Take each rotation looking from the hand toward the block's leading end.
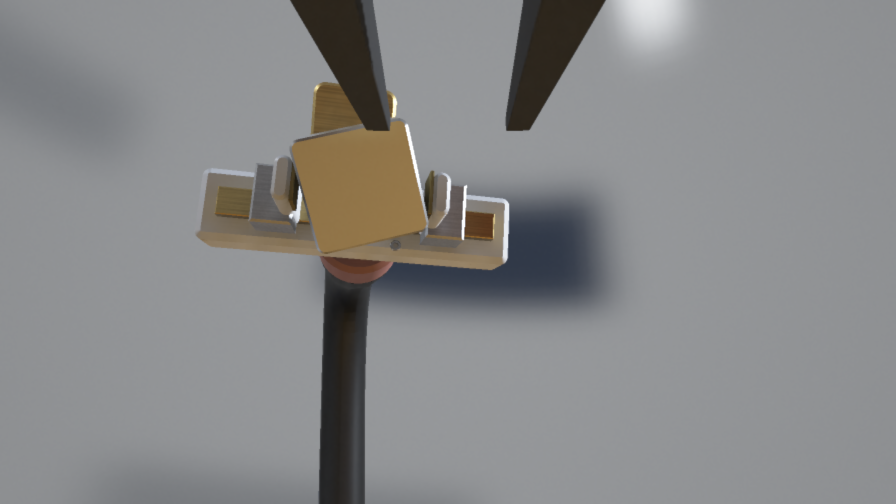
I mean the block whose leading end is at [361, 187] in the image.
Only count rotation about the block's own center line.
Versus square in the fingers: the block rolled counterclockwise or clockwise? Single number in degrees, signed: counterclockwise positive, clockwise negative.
-19
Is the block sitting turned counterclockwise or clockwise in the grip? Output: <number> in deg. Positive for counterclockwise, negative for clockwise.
-19
